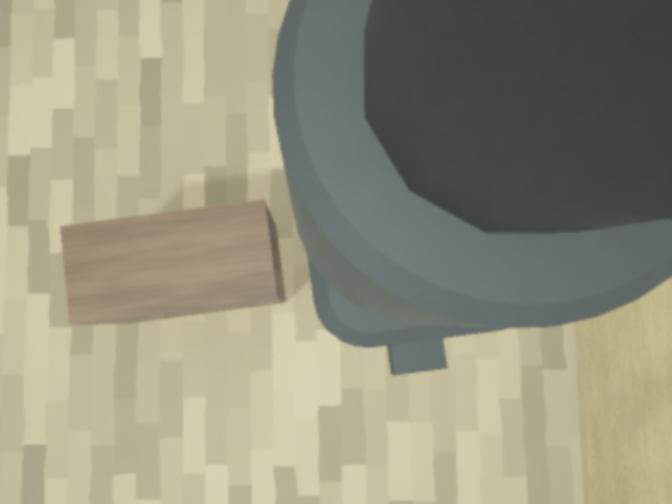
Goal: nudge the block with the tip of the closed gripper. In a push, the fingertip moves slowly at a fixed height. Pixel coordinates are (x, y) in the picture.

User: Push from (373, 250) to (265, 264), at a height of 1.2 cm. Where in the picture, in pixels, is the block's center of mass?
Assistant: (188, 269)

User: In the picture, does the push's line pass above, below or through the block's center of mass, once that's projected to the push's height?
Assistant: Through it

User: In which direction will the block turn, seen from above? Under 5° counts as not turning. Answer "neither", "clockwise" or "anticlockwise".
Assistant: neither
